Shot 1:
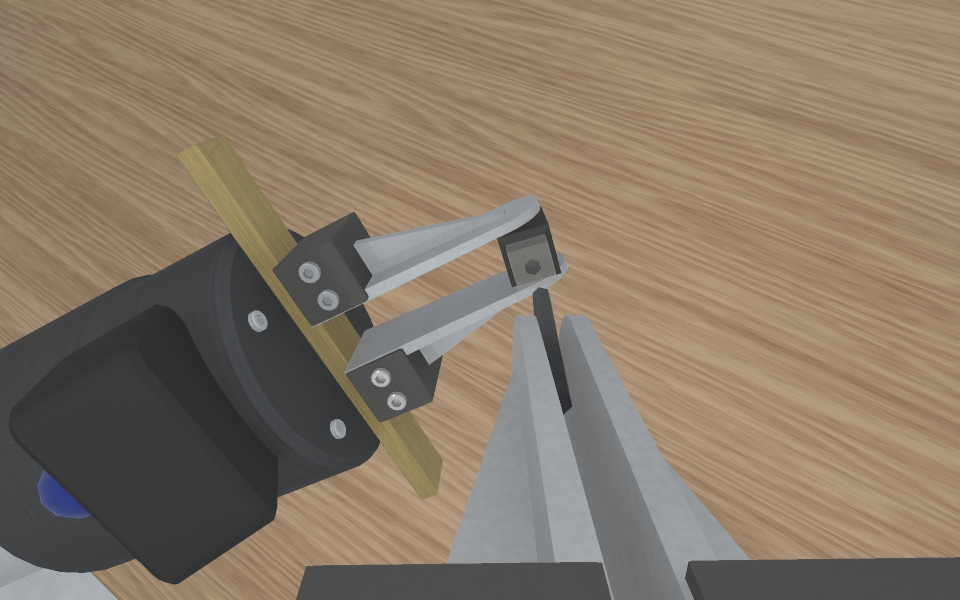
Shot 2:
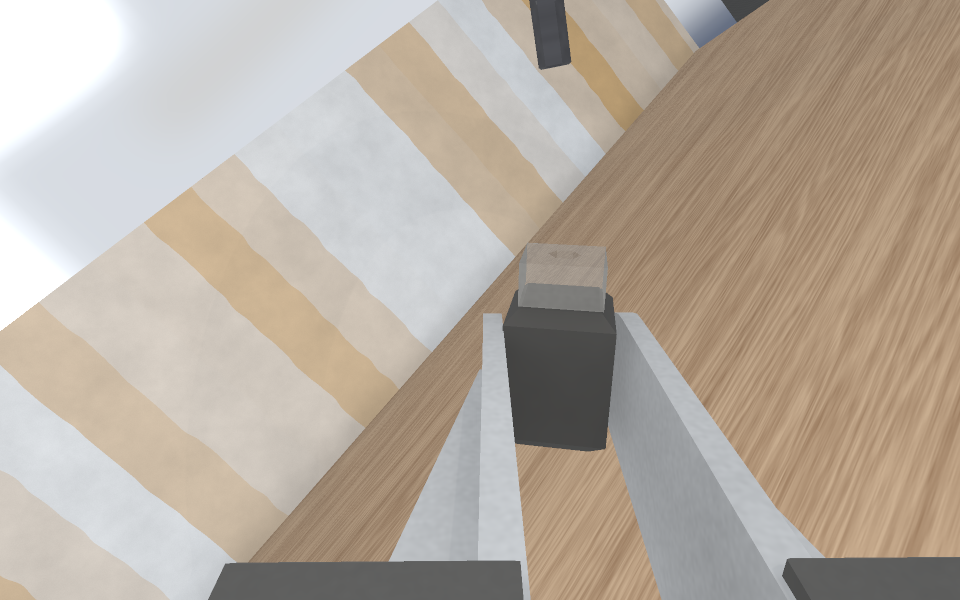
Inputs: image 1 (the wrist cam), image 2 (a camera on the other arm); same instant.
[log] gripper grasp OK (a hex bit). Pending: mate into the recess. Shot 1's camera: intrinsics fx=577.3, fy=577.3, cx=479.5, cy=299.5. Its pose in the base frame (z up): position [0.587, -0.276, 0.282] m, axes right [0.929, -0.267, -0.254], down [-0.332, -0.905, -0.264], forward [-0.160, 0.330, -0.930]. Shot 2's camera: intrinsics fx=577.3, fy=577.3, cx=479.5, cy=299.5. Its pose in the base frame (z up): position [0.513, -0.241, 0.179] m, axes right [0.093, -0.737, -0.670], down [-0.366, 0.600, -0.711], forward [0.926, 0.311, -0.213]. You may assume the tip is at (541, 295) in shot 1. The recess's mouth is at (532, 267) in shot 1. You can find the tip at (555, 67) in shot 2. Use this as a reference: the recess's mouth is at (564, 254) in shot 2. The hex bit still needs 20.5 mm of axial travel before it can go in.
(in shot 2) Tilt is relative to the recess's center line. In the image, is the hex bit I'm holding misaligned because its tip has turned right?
Yes

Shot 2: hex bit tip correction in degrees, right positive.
-11
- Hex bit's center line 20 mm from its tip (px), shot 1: (545, 326)
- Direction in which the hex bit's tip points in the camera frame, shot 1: [0.07, -0.25, 0.97]
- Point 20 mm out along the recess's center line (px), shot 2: (575, 72)
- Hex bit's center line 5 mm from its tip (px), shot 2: (548, 15)
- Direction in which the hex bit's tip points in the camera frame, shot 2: [0.18, 0.92, 0.34]
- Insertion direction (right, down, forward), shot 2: [-0.01, 0.94, 0.35]
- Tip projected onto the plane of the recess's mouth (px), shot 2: (546, 253)
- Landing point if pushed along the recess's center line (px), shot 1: (530, 258)
